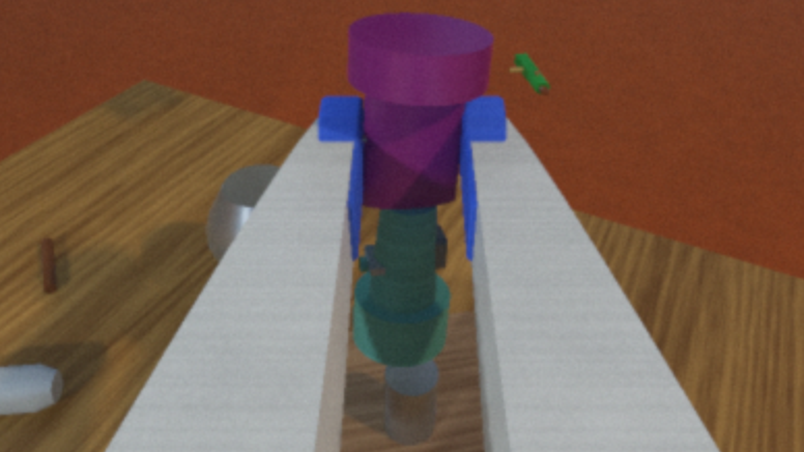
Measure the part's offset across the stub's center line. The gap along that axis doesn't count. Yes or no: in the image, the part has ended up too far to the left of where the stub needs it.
Yes
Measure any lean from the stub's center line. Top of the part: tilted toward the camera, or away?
Away
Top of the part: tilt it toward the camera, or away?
Toward
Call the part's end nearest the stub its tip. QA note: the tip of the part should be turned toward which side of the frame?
Right
